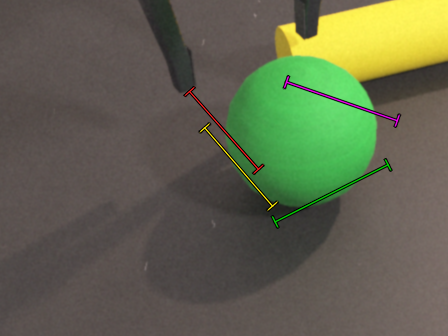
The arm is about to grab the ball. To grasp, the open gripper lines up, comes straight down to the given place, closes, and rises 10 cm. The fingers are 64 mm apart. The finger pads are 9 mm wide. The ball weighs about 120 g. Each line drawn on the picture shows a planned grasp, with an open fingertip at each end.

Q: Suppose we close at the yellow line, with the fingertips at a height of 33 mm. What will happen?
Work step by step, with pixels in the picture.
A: Open fingertips: (204, 127) and (272, 206)
Way in: clear.
The fingers overlap it by 22 mm from their tips.
They only catch its edge, so the first finger pushes it aside.
Answer: A finger catches its edge, and pushes it aside.
